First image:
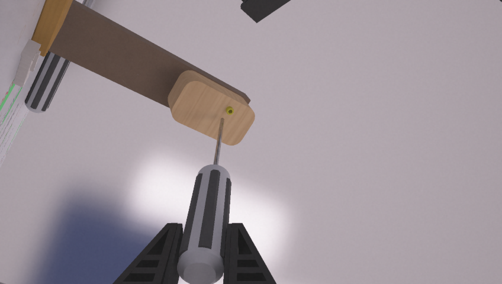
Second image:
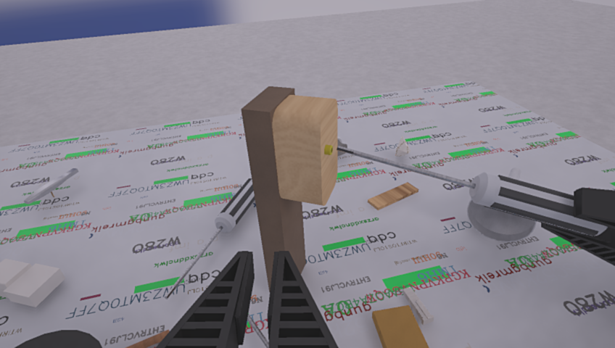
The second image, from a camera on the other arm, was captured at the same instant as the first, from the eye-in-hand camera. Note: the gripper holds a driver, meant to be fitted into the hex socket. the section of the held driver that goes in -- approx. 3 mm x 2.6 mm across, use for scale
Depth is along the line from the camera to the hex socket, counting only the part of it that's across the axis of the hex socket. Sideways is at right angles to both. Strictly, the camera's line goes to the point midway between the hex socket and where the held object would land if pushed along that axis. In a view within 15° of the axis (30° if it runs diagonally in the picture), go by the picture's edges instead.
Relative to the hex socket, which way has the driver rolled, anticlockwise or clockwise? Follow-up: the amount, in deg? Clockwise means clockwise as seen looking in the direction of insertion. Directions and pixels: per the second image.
Can't tell exactly from this view: probably between 20 degrees clockwise and 38 degrees anticlockwise. A closer look or another angle would help.
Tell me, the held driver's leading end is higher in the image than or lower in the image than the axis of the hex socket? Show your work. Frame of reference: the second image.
Tip at (336, 147), hex socket at (331, 150)
Gap along the axis ≈ 0.8 mm
Pushed straight in, it lands at (335, 147)
Its miss has a component of 3.1 px toward the top of the picture
Scale that way ≈ 1.74 px/mm
Offset = 3.1 / 1.74 = 1.8 mm
Answer: higher
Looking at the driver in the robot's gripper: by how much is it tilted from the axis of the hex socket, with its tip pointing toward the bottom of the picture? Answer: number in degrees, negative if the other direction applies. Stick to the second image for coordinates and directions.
-8
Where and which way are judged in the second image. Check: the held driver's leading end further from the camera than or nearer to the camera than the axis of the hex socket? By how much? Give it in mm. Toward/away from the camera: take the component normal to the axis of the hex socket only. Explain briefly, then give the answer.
The second image: tip at (336, 147), hex socket at (331, 150)
The first image: tip at (222, 119), hex socket at (230, 111)
Let g be the gap along the axis, d the offset away from the second image's camera, and s the offset downward in the second image
s ≈ -1.8 mm
In the second image it looks 2.8 mm out along the axis: 0.97 g + 0.24 d = 2.8
In the first image it looks -8.2 mm across the axis (right is positive): -1.0 d + 0.06 s = -8.2
Solving: g = 0.9 mm, d = 8.1 mm
Answer: further, 8.1 mm
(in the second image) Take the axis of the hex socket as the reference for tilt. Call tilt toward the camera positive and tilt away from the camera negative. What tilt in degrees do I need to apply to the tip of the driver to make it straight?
-14°
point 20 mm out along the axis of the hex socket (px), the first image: (237, 122)
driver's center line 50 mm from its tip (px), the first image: (217, 149)
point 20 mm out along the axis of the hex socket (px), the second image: (366, 155)
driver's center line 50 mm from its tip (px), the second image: (420, 171)
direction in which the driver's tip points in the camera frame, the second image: [-0.96, -0.27, 0.05]
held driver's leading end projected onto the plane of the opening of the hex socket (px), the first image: (222, 118)
